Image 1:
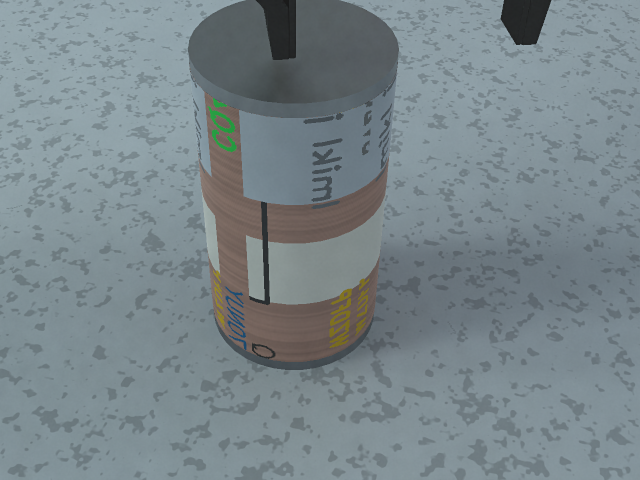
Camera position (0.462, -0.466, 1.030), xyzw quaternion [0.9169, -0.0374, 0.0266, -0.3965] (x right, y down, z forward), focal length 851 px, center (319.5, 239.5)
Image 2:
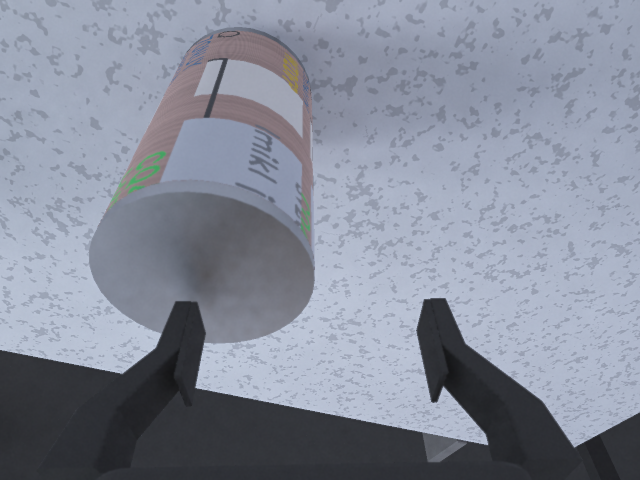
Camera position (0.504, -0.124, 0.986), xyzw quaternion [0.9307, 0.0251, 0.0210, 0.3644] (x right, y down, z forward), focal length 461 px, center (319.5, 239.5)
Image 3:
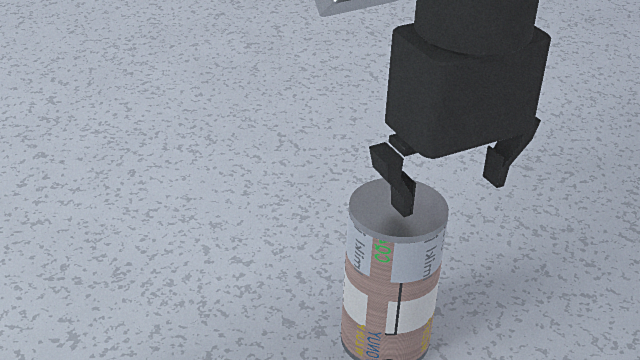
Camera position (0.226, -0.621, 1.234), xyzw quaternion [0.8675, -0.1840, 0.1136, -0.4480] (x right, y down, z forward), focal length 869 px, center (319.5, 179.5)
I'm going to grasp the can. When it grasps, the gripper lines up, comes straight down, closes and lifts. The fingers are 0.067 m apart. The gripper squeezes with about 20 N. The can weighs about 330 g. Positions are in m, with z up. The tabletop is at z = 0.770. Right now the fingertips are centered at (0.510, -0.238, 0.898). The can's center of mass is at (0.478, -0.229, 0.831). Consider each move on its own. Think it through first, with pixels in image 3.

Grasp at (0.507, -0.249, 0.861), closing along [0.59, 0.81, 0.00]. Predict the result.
Open fingertips: (443, 281) and (451, 219)
Their height above the table: 0.091 m
Way in: clear.
The fingers overlap it by 0.031 m from their tips.
They meet a corner or a slope.
That's too steep for friction to hold.
Answer: It slips out as the fingers close.

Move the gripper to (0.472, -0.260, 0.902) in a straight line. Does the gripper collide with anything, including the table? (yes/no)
Path of the gripper's tip: (448, 195) to (416, 222)
Height above the table: 0.128 m to 0.132 m
Nothing is in the way.
Answer: no

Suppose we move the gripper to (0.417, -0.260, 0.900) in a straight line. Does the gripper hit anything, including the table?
Path of the gripper's tip: (448, 195) to (336, 246)
Height above the table: 0.128 m to 0.130 m
Nothing is in the way.
Answer: No.
